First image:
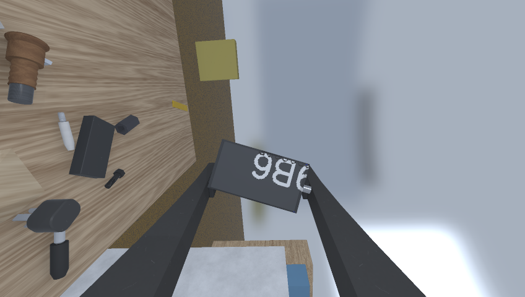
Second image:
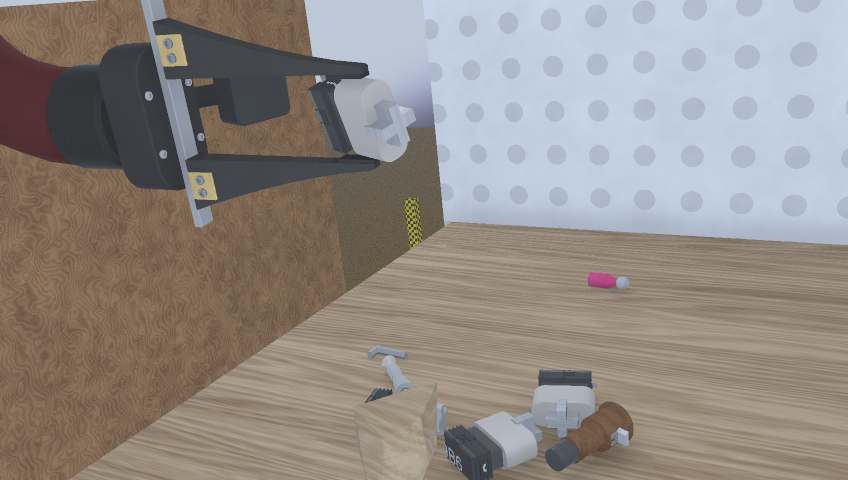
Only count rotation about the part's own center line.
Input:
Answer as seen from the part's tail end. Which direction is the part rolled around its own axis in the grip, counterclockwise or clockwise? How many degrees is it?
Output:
Clockwise, 15°

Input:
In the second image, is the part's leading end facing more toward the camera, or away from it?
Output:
Toward

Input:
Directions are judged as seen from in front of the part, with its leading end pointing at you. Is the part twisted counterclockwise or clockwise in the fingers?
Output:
Counterclockwise

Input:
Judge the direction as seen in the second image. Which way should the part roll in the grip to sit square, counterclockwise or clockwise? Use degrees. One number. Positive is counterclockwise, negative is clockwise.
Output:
-15
